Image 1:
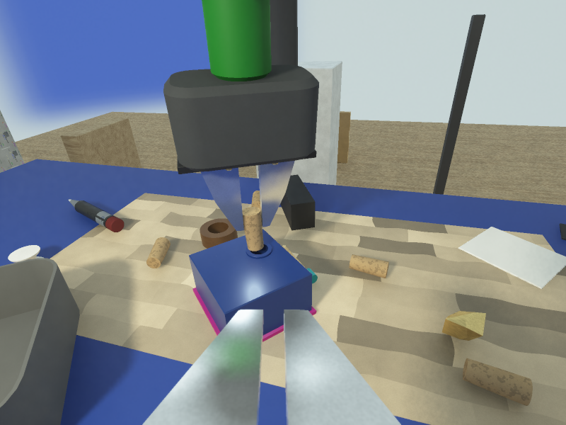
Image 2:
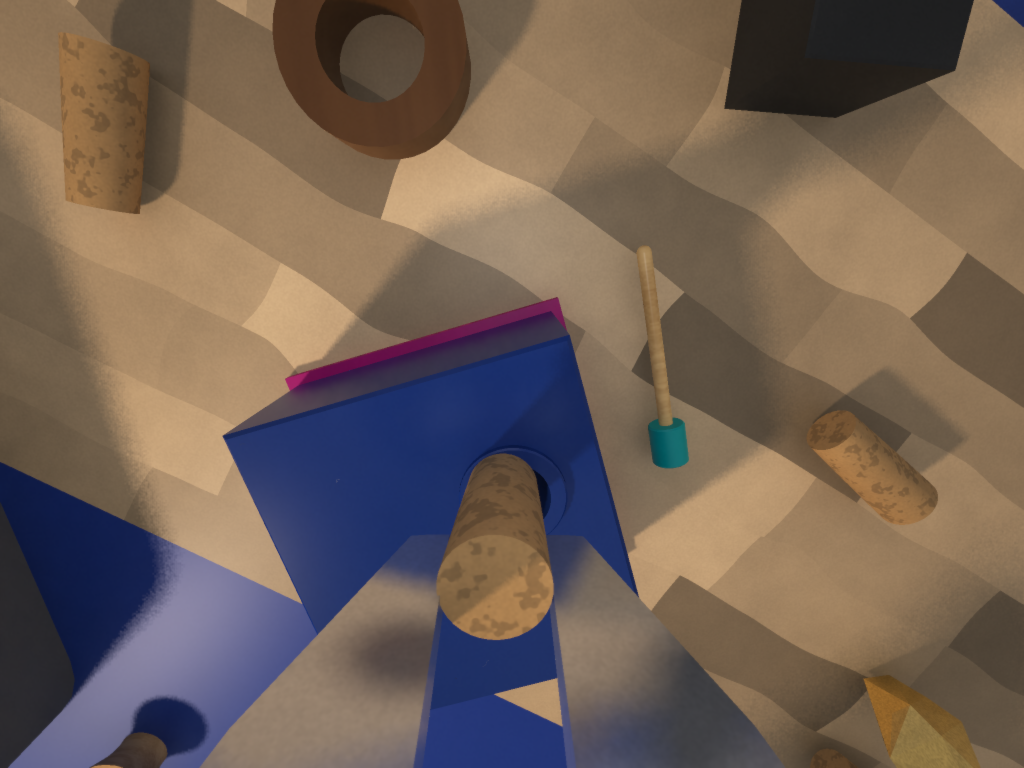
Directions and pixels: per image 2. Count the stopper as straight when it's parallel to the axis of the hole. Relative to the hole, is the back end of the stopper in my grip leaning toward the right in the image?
No
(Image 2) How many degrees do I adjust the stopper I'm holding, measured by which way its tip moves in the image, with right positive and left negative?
-2°
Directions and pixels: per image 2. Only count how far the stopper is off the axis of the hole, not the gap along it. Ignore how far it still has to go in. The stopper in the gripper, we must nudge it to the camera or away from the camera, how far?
Away from the camera, 4 mm.
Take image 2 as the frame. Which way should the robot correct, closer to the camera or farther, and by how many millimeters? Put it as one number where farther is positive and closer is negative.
+4 mm
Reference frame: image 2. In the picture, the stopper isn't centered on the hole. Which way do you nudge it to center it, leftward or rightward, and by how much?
Rightward, 2 mm
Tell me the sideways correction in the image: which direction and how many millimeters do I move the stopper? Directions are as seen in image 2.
Right, 2 mm
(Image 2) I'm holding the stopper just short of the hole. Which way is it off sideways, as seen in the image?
Left.
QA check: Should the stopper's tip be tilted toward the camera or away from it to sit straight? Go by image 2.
The tip should be tilted 3° toward the camera.
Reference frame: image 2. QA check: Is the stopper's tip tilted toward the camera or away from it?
The tip is tilted 3° away from the camera.
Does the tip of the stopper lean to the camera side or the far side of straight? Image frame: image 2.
It leans to the far side, by 3°.
